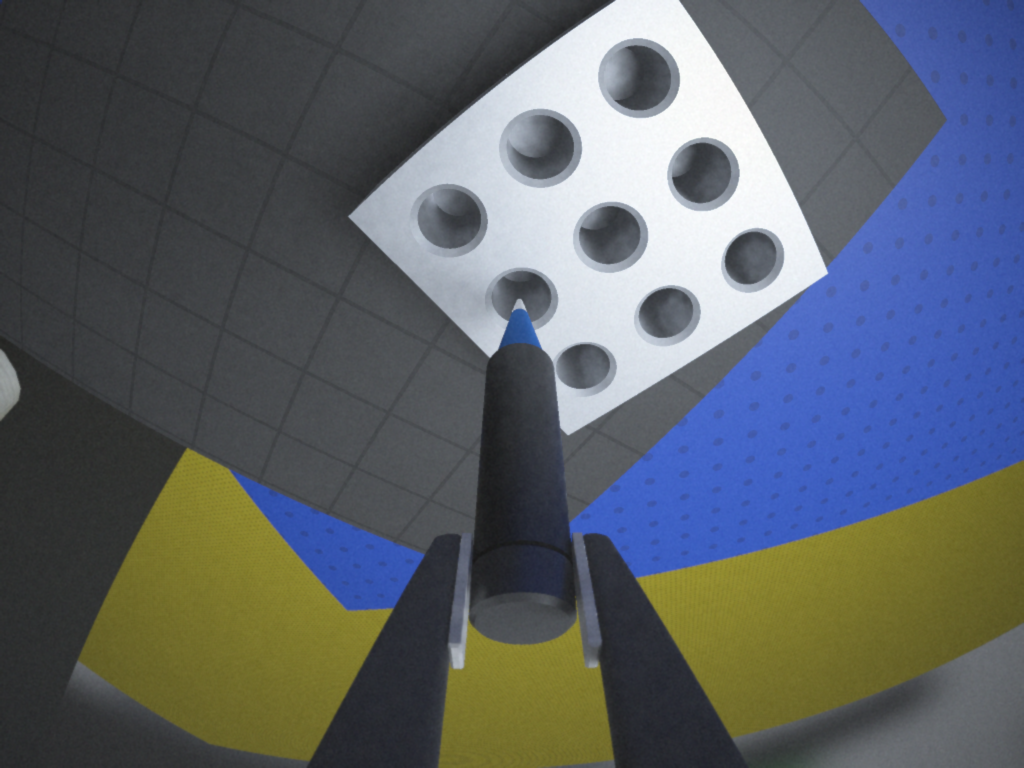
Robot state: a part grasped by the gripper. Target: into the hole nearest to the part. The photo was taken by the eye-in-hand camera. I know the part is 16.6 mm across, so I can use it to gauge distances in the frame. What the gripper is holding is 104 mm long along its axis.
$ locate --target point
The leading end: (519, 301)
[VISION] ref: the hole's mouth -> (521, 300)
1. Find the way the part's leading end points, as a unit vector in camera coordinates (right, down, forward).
[0.01, -0.59, 0.81]

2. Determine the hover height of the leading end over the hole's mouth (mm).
0.2

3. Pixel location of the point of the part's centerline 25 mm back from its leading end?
(519, 344)

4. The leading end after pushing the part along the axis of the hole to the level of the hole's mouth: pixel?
(519, 301)

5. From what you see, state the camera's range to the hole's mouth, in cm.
16.0 cm

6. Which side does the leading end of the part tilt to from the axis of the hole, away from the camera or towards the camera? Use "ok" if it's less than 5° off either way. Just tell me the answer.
ok

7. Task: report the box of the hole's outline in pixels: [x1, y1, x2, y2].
[491, 273, 551, 327]

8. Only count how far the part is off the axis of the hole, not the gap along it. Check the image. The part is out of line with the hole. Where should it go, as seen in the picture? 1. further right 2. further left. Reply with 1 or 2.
1

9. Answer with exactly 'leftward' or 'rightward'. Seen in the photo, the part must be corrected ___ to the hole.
rightward

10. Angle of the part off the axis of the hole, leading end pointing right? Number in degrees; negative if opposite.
0

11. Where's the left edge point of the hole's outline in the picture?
(491, 301)

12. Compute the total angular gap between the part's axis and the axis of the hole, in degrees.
0
